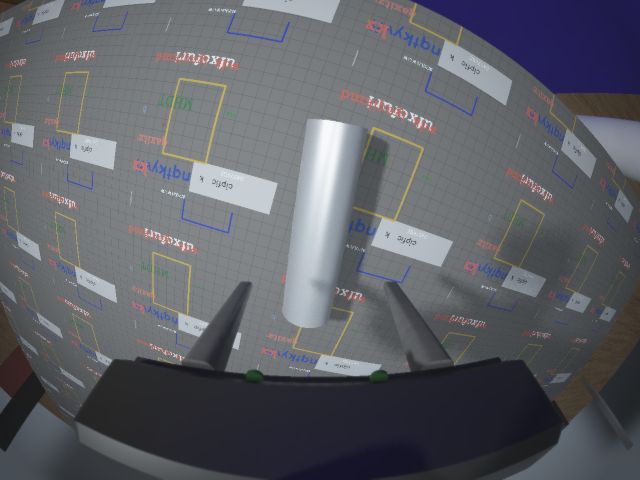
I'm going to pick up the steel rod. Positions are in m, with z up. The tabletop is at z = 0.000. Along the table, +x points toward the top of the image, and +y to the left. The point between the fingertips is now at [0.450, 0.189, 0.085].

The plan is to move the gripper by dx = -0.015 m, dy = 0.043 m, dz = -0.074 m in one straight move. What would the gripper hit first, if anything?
The steel rod
